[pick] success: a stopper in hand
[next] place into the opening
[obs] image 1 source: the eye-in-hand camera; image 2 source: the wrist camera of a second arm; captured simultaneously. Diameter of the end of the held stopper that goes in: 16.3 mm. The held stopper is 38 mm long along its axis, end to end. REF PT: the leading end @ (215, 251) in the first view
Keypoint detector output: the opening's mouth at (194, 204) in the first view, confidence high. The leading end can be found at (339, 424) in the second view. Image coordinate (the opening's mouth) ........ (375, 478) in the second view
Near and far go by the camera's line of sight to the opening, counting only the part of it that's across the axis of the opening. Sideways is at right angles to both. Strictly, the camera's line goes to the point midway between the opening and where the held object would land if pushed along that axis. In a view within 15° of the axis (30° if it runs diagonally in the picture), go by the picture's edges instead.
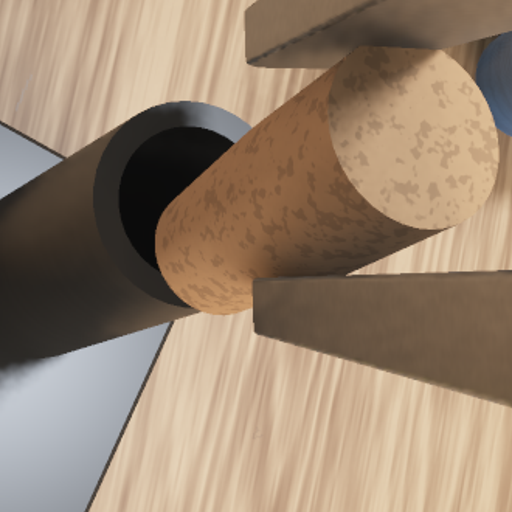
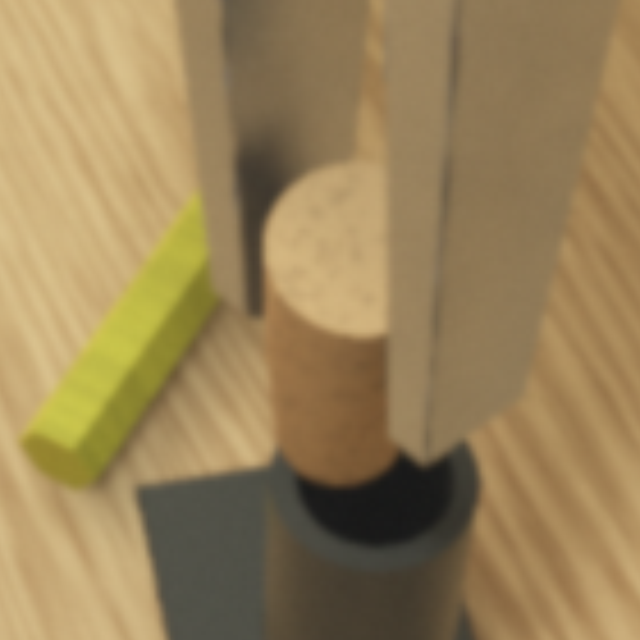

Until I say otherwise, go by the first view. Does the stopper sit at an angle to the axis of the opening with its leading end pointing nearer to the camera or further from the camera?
Nearer
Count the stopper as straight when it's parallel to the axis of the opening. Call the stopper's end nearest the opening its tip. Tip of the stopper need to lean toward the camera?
No
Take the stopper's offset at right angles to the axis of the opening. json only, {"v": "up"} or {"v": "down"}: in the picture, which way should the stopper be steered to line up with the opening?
{"v": "up"}
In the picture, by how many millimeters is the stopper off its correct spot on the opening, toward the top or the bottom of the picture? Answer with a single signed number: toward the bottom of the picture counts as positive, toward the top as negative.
+5 mm
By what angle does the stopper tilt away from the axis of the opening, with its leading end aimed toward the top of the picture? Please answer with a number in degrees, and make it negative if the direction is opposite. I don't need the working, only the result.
-5
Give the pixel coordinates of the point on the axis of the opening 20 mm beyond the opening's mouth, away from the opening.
(271, 169)
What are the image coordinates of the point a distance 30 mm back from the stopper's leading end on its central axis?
(368, 160)
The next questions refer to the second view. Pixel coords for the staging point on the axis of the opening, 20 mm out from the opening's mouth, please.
(387, 367)
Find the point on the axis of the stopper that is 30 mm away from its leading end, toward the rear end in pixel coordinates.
(357, 288)
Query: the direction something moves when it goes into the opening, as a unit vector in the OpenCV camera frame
[0.01, 0.57, 0.82]
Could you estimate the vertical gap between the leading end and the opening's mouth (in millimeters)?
4 mm
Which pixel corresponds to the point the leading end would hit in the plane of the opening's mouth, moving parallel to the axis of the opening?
(337, 445)
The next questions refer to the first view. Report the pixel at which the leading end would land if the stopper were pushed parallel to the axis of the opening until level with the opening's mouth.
(200, 257)
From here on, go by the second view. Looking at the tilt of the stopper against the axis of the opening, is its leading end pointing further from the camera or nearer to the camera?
Further
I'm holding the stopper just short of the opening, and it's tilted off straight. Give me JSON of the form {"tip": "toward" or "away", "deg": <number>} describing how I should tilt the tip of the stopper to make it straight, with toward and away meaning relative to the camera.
{"tip": "toward", "deg": 9}
